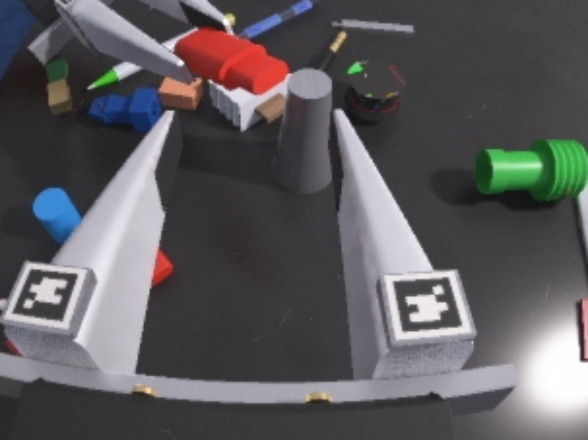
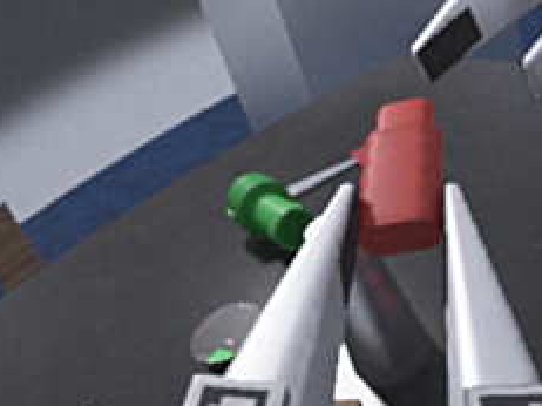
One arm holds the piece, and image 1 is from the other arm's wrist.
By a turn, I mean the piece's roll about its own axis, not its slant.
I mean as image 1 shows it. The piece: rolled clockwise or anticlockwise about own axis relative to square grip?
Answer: Clockwise

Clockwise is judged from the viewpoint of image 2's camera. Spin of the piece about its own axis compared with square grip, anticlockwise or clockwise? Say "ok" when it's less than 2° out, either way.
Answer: Anticlockwise

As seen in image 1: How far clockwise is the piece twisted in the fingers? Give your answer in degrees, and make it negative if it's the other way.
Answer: +15.3

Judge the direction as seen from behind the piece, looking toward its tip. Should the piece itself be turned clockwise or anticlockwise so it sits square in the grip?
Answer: Clockwise
